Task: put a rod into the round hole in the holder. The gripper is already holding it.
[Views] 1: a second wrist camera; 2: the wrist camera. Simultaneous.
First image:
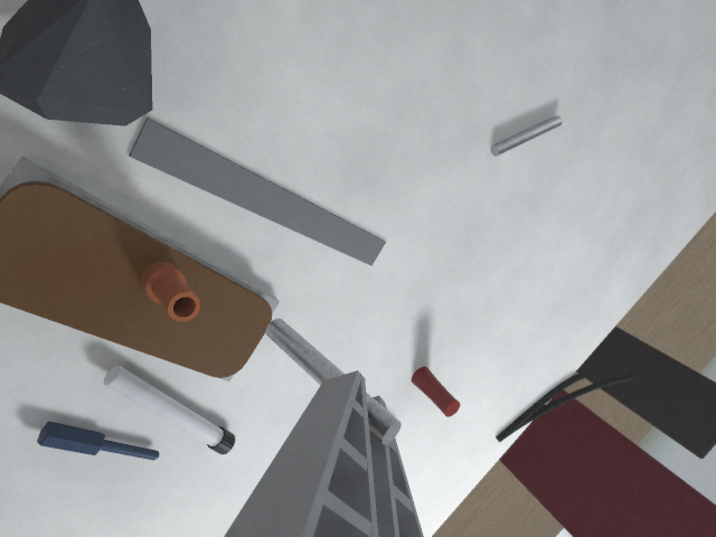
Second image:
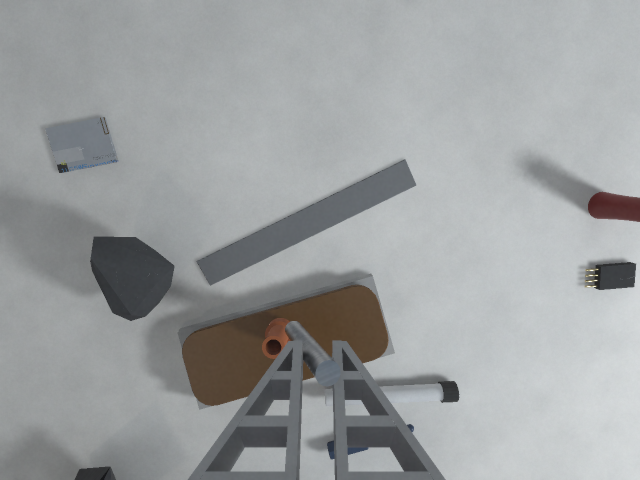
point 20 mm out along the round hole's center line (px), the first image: (202, 328)
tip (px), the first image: (275, 327)
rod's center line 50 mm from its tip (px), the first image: (386, 428)
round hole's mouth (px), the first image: (184, 307)
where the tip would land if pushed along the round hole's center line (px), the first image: (238, 296)
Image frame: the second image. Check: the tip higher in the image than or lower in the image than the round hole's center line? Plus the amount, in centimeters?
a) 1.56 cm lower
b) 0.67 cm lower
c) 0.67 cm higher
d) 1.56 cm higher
d
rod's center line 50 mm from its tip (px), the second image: (326, 370)
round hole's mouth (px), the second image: (273, 347)
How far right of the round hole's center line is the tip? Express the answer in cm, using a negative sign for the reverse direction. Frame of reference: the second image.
1.18
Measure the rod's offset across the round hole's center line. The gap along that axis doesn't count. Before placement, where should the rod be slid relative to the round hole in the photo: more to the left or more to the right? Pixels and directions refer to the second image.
It should be slid more to the left.
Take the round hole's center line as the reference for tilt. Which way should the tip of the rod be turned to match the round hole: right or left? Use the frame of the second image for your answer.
Right
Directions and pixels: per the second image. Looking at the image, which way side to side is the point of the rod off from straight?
Left
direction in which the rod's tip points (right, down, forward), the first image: [-0.68, -0.43, 0.59]
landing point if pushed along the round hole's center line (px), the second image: (297, 314)
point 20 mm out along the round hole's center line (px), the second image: (267, 360)
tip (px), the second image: (293, 329)
